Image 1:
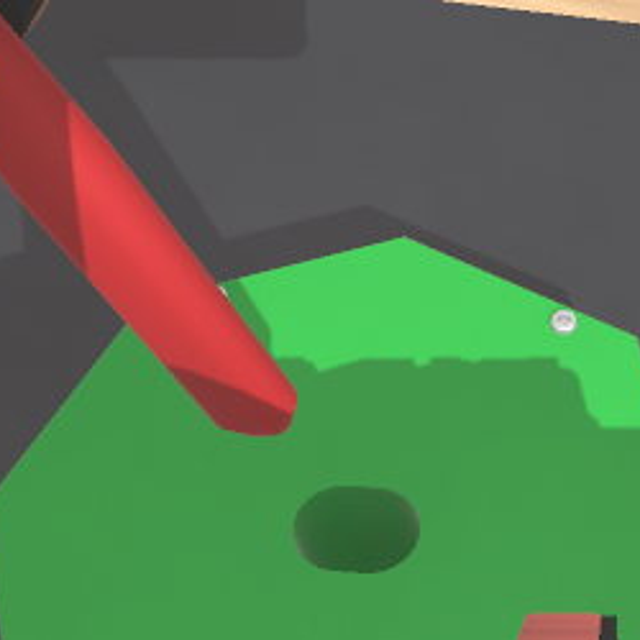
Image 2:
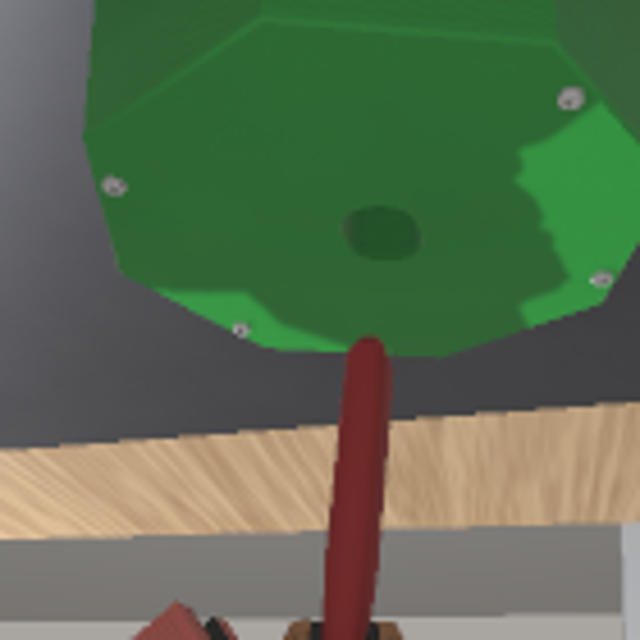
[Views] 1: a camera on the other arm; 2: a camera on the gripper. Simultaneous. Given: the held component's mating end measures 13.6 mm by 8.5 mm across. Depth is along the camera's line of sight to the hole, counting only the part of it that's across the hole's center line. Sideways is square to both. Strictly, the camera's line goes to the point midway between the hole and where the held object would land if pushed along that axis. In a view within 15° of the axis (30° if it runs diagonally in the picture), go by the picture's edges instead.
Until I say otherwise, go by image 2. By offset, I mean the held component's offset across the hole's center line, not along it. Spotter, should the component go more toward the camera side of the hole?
No
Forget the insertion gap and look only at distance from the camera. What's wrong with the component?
Too close to the camera.
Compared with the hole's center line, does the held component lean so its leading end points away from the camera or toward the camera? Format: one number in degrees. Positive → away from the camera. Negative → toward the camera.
11
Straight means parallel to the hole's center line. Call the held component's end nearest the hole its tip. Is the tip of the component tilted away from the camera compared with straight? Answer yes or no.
yes
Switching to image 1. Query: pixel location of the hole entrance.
(356, 528)
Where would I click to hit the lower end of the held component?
(267, 421)
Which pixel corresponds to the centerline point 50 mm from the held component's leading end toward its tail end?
(53, 158)
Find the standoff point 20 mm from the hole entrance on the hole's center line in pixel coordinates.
(327, 462)
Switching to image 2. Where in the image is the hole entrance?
(382, 235)
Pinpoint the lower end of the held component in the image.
(371, 348)
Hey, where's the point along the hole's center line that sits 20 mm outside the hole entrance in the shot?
(381, 319)
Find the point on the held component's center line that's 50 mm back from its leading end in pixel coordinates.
(351, 566)
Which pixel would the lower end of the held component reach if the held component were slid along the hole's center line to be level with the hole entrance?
(374, 218)
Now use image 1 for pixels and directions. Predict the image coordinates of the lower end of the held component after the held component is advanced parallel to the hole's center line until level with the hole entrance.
(317, 525)
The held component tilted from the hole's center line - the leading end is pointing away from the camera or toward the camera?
toward
